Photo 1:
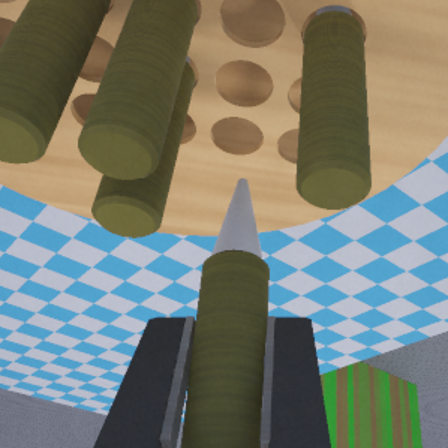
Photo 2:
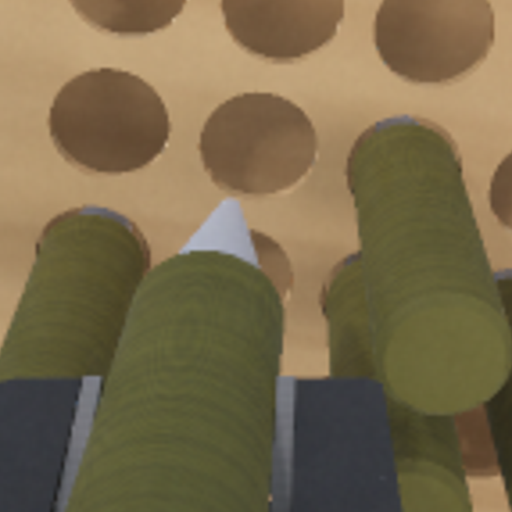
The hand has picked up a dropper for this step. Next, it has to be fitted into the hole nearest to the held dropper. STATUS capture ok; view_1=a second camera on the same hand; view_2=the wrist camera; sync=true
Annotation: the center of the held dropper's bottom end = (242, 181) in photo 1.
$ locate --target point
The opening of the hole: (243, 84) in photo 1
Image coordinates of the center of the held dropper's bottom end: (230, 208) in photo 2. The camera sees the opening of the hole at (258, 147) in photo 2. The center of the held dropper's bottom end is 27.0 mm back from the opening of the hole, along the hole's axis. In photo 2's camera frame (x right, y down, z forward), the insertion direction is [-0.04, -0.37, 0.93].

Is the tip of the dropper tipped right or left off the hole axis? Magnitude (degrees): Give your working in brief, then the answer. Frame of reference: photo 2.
Tip at (230, 208)
30 mm back along its center line: (198, 366)
If it were straight, that would be at (214, 367)
The difference has a component of 16.2 px left
At about 12.68 px/mm, that's 16.2 / 12.68 = 1.3 mm
Its back end leans asin(1.3 / 30) = 2° that way, so its tip points right
=> Right, 2°

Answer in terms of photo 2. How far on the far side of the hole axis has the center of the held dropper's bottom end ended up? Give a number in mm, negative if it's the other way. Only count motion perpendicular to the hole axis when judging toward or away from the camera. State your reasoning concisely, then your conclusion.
Photo 2: tip at (230, 208), hole at (258, 147)
Photo 1: tip at (242, 181), hole at (243, 84)
Let g be the gap along the axis, d the offset away from photo 2's camera, and s the offset to the right in photo 2
s ≈ -2.6 mm
In photo 2 it looks 6.3 mm out along the axis: 0.38 g + 0.93 d + 0.02 s = 6.3
In photo 1 it looks 20.4 mm out along the axis: 0.65 g - 0.76 d + 0.08 s = 20.4
Solving: g = 26.9 mm, d = -4.1 mm
=> -4.1

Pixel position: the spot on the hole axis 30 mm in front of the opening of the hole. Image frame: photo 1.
(229, 178)

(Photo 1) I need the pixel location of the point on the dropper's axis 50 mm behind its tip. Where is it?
(225, 413)

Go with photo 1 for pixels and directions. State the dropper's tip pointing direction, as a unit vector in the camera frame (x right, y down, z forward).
[0.00, -0.81, 0.59]

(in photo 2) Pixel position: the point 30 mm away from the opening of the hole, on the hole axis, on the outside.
(252, 260)

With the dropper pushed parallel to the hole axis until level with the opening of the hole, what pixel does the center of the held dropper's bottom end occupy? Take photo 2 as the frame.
(239, 114)

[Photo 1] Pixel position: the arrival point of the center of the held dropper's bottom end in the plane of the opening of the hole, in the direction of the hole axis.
(253, 99)
